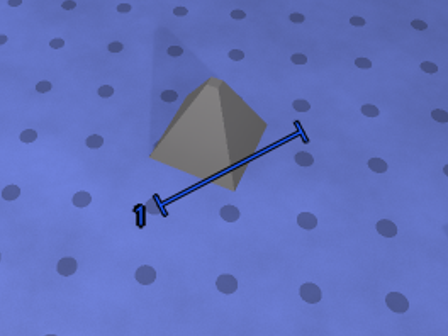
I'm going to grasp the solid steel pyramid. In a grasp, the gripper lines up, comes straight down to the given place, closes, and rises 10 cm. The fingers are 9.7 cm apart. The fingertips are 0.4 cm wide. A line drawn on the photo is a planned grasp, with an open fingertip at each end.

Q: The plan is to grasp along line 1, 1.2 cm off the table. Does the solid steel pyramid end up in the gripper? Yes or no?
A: No
